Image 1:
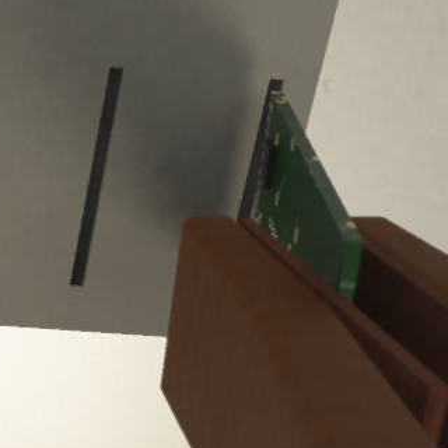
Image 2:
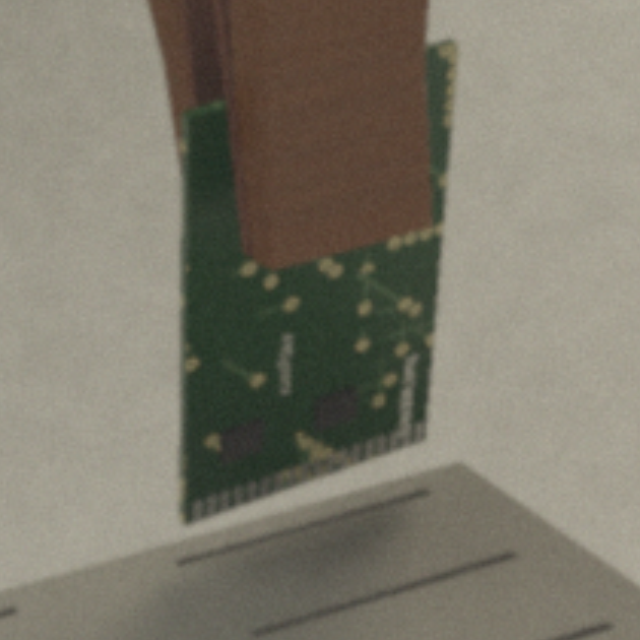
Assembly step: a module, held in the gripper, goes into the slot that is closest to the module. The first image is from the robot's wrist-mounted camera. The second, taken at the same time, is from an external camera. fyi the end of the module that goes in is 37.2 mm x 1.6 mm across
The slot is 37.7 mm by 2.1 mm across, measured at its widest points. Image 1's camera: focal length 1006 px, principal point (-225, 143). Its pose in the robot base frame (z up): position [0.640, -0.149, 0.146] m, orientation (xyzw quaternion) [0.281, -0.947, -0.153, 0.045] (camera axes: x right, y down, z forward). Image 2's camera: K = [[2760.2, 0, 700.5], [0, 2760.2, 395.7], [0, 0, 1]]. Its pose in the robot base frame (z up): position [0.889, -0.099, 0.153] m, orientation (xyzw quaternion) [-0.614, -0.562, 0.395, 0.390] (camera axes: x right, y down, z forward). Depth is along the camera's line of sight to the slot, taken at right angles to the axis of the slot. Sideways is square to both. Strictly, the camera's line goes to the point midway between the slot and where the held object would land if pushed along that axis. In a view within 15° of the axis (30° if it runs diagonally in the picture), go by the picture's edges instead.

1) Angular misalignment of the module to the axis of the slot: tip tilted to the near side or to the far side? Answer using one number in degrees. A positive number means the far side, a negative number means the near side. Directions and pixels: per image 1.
18

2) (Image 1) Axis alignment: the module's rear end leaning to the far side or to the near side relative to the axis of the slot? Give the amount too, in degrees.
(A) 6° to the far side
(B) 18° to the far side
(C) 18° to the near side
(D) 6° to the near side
C

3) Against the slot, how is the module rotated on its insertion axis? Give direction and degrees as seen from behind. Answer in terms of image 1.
Anticlockwise 4°

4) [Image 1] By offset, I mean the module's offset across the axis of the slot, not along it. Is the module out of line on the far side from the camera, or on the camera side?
On the camera side, 1.8 mm.

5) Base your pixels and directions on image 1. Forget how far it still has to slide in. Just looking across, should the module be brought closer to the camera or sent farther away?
farther away

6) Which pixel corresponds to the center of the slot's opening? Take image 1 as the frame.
(250, 191)

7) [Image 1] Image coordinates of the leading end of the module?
(259, 207)

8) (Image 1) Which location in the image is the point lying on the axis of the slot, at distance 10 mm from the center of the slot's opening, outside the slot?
(279, 215)

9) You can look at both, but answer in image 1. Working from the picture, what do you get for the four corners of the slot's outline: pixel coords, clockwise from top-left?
(270, 79), (284, 80), (231, 296), (219, 295)

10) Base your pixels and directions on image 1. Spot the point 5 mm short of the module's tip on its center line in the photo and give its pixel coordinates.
(262, 218)

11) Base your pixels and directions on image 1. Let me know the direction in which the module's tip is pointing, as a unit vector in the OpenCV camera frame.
[0.34, -0.26, 0.90]

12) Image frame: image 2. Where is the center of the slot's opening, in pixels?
(305, 525)

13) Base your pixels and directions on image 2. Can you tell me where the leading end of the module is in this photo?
(305, 480)

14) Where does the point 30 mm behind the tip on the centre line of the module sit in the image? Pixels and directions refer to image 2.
(313, 308)

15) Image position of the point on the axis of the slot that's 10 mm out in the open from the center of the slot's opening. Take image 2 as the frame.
(297, 459)

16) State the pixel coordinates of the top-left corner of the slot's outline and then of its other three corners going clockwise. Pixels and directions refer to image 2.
(173, 560), (424, 488), (431, 493), (179, 565)

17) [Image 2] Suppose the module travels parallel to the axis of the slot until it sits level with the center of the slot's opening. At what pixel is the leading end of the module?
(310, 531)

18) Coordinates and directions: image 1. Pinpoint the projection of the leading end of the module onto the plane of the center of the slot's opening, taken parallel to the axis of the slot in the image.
(238, 190)

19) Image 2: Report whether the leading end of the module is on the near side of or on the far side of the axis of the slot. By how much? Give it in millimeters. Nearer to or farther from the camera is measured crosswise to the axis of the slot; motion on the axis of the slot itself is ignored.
near side, 2.0 mm

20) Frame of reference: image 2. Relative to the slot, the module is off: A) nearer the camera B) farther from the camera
A

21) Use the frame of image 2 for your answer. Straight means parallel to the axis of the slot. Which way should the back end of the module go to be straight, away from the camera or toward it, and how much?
Away from the camera, 19 degrees.

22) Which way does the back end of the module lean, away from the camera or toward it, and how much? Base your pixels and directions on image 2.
Toward the camera, 19 degrees.

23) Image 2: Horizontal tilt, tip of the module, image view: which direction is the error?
Left

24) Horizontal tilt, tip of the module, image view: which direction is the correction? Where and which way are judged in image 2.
Right
